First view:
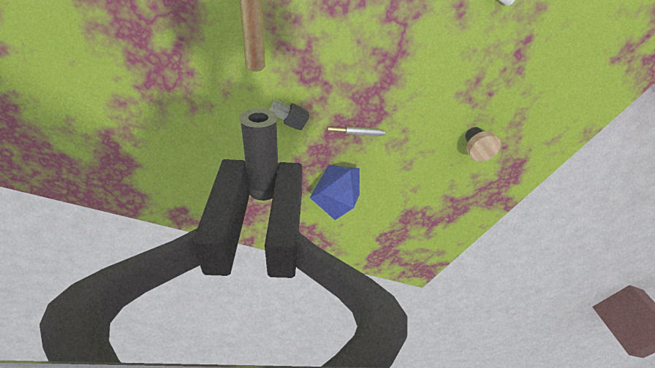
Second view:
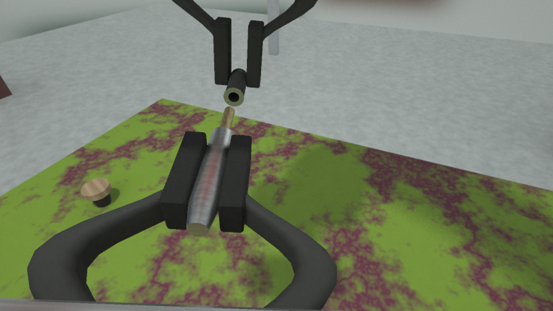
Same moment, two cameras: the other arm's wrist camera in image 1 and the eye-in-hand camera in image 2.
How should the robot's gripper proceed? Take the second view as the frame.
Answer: It's lined up and straight, so push it straight in.
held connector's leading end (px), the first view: [255, 68]
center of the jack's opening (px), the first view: [258, 117]
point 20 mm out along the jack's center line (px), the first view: [251, 24]
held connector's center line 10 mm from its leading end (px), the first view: [251, 16]
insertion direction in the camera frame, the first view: [-0.07, 0.76, 0.65]
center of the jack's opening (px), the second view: [233, 97]
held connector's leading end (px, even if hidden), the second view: [229, 110]
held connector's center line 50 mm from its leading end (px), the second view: [202, 209]
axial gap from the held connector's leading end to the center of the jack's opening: 11.4 mm
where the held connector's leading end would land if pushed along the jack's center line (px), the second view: [233, 97]
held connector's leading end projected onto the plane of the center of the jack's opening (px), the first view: [259, 117]
